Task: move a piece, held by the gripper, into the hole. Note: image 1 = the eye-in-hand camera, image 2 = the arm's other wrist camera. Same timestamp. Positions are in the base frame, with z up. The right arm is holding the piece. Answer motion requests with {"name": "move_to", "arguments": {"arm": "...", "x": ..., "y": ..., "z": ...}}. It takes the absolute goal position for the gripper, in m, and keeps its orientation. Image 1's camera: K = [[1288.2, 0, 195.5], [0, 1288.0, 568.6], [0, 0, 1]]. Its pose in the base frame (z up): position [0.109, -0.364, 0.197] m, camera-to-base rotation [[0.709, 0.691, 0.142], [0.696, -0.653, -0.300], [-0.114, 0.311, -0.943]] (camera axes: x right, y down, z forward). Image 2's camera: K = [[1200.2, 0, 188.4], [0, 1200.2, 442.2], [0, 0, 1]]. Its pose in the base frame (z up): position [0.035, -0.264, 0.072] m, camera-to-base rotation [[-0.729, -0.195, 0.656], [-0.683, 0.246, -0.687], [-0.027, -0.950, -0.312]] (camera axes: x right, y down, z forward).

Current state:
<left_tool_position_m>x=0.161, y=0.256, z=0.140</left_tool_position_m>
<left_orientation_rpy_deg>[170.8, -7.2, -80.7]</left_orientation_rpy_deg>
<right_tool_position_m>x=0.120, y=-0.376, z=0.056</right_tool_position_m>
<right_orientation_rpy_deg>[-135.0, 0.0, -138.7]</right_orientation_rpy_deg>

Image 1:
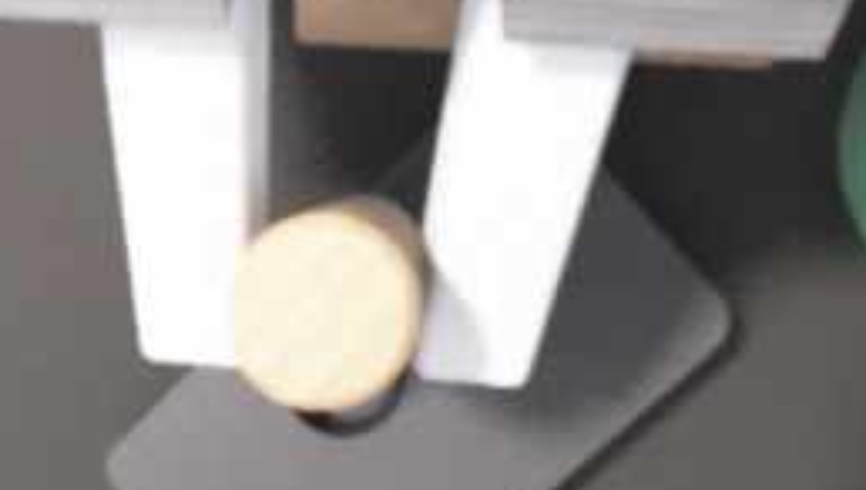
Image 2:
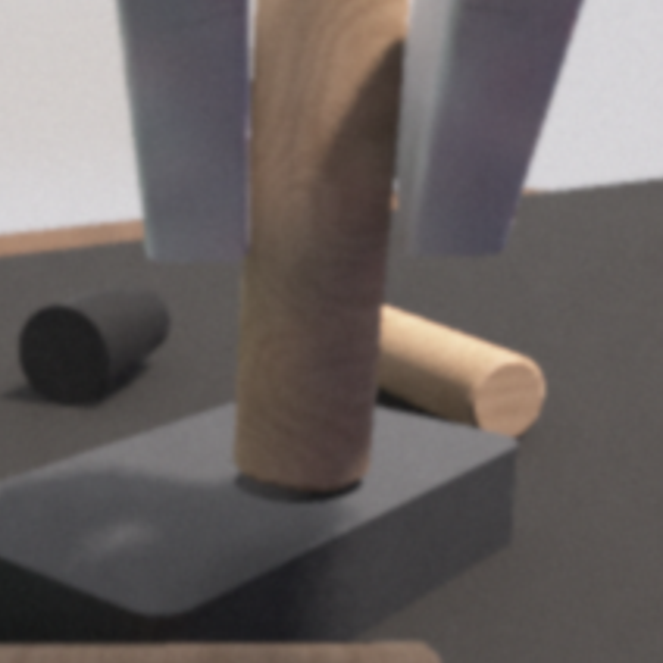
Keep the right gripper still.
{"name": "move_to", "arguments": {"arm": "right", "x": 0.120, "y": -0.376, "z": 0.056}}
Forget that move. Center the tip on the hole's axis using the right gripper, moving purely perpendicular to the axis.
{"name": "move_to", "arguments": {"arm": "right", "x": 0.130, "y": -0.389, "z": 0.056}}
